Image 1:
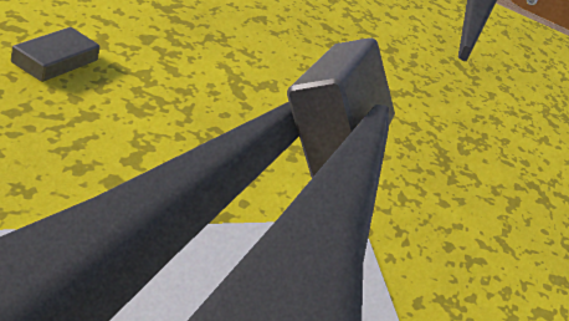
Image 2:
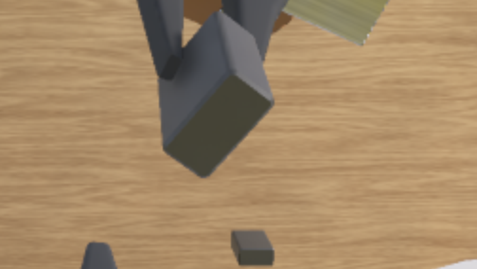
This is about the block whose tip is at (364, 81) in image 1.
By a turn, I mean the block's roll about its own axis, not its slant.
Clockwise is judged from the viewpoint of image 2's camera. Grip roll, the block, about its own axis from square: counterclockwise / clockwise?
Clockwise

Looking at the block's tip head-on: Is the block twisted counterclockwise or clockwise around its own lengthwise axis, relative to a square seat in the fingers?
Clockwise

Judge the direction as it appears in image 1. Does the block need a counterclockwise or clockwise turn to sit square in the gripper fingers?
Clockwise

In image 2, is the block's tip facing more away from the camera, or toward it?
Toward
